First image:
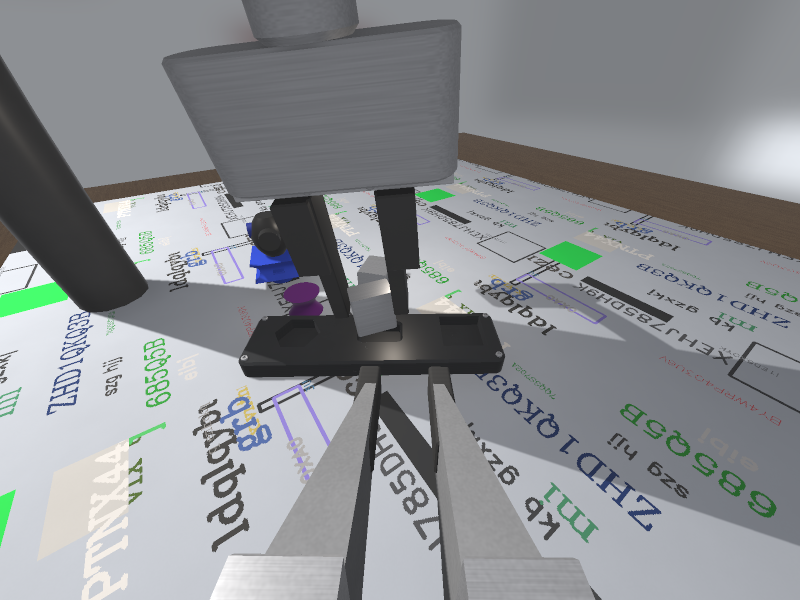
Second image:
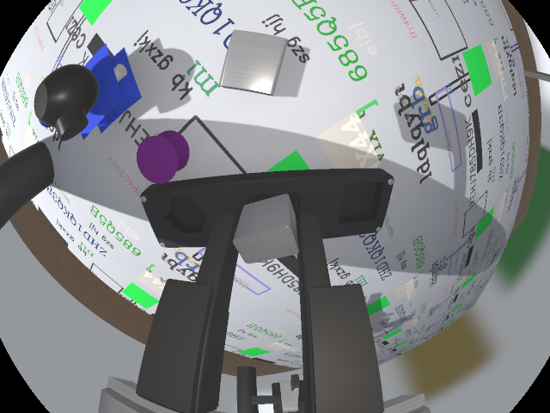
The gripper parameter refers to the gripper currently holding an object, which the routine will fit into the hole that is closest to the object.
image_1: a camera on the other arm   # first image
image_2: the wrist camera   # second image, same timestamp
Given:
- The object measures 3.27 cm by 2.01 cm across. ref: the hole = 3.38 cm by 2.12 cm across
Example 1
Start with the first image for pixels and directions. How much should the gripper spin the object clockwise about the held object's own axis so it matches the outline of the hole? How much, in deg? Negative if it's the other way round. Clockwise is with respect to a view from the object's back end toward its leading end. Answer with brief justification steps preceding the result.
Across its leading end, its midline runs from x=356, y=329 to x=394, y=319
Matched to the hole, that would run from x=356, y=326 to x=395, y=322
So it's rolled about 15° counterclockwise
=> 15
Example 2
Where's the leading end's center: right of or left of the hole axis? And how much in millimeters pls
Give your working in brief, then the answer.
Leading end at x=375, y=324, hole at x=380, y=331
Gap along the axis ≈ 5.7 mm
Pushed straight in, it lands at x=376, y=329
Its miss has a component of 3.7 px left
Scale that way ≈ 1.19 px/mm
Offset = 3.7 / 1.19 = 3.1 mm
=> left, 3.1 mm
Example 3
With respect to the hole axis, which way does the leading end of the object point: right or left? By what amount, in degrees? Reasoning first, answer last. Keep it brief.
Leading end at x=375, y=324
30 mm back along its center line: x=370, y=296
If it were straight, that would be at x=373, y=295
The difference has a component of 3.4 px left
At about 1.29 px/mm, that's 3.4 / 1.29 = 2.6 mm
Its back end leans asin(2.6 / 30) = 5° that way, so its leading end points right
=> right, 5 degrees
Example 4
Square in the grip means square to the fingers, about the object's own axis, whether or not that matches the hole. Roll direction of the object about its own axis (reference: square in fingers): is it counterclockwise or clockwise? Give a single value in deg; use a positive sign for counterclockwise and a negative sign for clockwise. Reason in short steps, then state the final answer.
Across its leading end, its midline runs from x=356, y=329 to x=394, y=319
Square in the fingers, that would run from x=356, y=325 to x=395, y=323
So it's rolled about 17° counterclockwise
=> 17
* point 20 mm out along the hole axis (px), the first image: x=378, y=313
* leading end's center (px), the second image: x=269, y=211
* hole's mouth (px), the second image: x=274, y=209
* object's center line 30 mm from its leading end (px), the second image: x=266, y=239
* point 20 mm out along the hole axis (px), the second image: x=275, y=225
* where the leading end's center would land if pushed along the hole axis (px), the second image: x=269, y=207
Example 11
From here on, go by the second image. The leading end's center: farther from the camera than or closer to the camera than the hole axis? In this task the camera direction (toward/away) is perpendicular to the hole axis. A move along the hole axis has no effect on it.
closer
